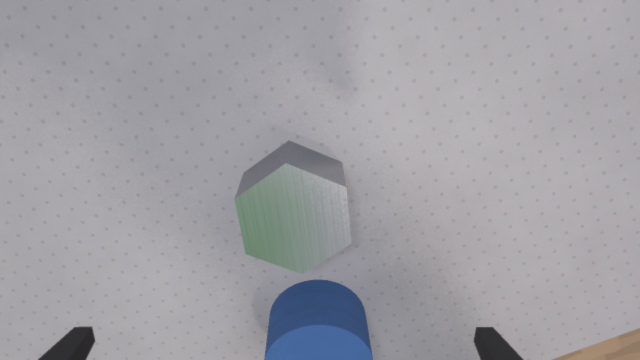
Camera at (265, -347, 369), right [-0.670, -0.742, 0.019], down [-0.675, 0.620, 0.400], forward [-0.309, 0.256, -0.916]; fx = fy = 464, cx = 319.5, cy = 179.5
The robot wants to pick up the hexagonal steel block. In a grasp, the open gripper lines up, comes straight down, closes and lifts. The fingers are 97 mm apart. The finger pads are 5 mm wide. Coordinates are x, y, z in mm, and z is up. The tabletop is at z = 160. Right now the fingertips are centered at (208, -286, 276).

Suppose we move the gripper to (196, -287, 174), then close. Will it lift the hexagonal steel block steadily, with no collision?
Yes.
